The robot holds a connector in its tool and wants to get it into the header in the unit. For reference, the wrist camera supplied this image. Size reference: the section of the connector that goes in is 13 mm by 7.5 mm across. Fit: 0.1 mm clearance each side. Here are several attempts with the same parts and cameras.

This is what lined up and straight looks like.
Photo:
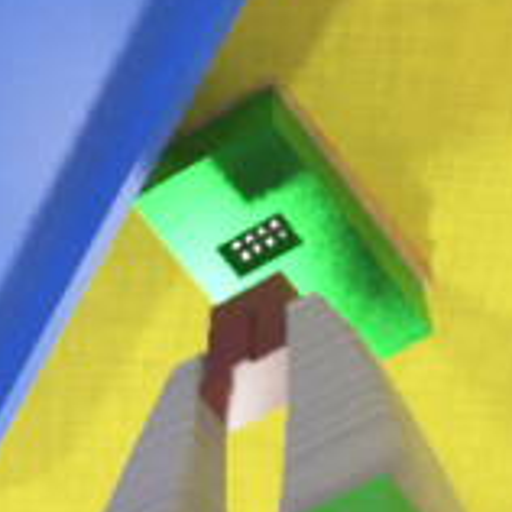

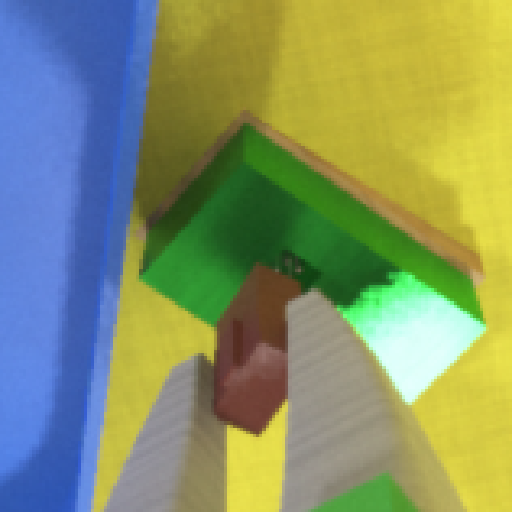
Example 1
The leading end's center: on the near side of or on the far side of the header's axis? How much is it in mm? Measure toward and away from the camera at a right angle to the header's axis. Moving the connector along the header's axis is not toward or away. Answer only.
Near side, 2.5 mm
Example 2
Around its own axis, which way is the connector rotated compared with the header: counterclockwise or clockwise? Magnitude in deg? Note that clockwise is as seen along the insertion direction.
Counterclockwise, 8.6°

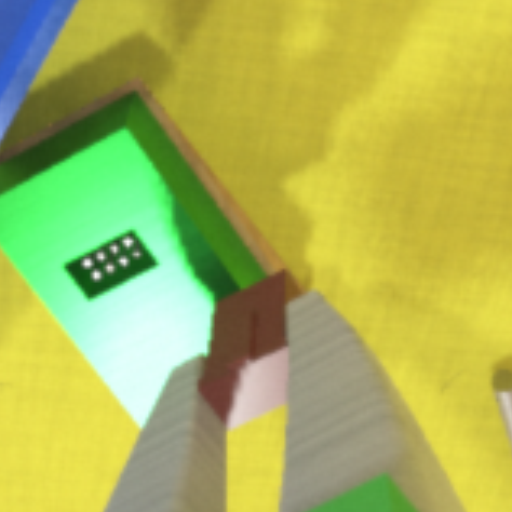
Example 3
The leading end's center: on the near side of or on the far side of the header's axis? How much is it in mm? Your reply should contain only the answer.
Far side, 3.5 mm
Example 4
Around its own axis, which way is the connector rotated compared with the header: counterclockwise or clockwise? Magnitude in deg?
Counterclockwise, 0.7°

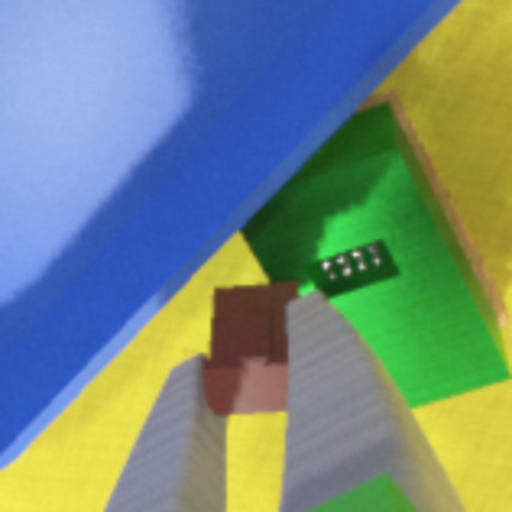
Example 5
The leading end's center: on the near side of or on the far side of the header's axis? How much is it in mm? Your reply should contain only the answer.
Far side, 3.3 mm
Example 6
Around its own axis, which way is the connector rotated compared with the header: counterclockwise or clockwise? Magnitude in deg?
Clockwise, 19.3°

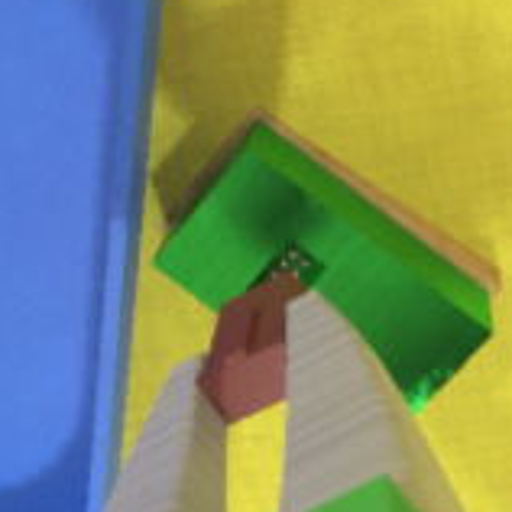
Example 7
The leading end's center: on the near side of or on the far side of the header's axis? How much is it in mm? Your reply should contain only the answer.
Near side, 2.8 mm
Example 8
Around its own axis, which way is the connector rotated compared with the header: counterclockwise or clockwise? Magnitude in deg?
Clockwise, 20.2°

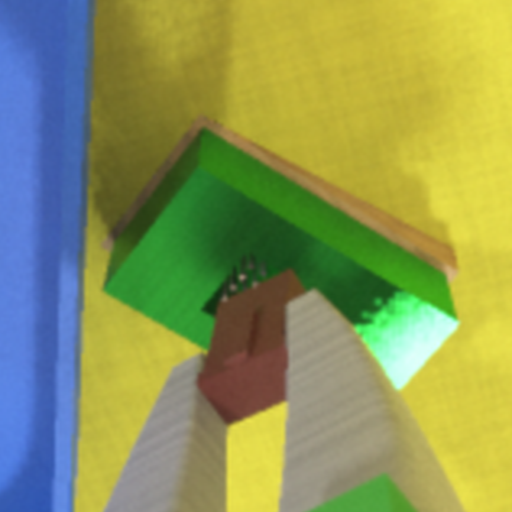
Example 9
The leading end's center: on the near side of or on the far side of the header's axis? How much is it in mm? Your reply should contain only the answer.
Near side, 1.6 mm
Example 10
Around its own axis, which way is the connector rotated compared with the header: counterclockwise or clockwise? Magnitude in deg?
Clockwise, 23.0°

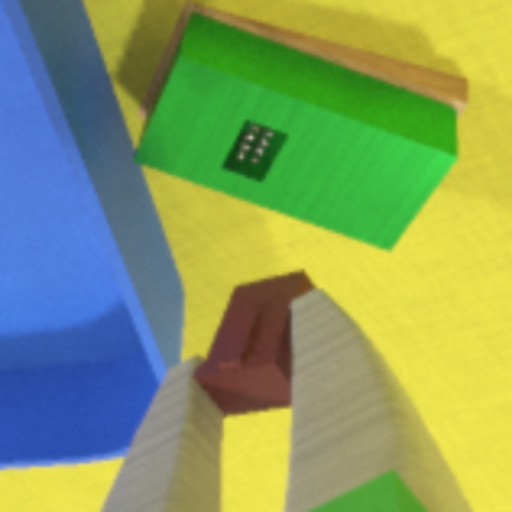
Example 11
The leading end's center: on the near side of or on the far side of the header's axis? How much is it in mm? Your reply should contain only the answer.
Far side, 2.4 mm
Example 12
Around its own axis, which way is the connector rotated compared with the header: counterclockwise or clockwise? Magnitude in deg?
Clockwise, 34.8°

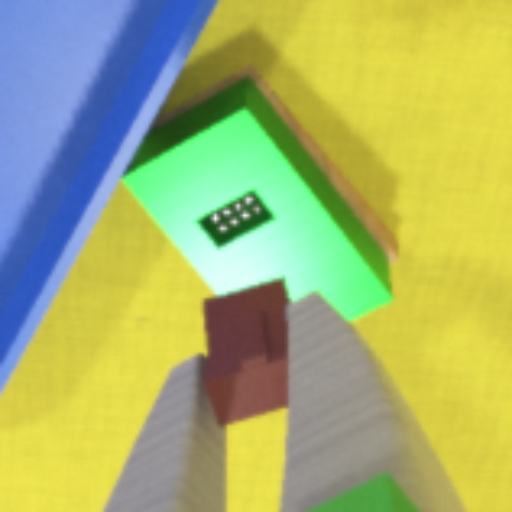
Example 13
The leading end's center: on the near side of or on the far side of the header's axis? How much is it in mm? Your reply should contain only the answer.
Near side, 8.5 mm
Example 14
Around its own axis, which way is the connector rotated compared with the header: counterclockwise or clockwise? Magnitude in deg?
Clockwise, 20.3°
